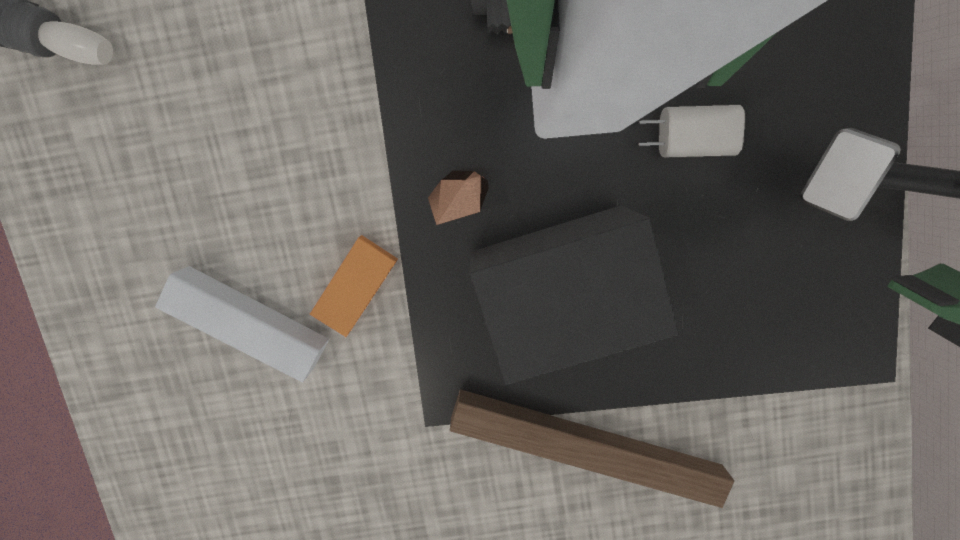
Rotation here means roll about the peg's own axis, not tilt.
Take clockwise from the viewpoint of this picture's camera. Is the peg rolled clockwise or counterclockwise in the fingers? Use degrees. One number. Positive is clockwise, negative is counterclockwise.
-5
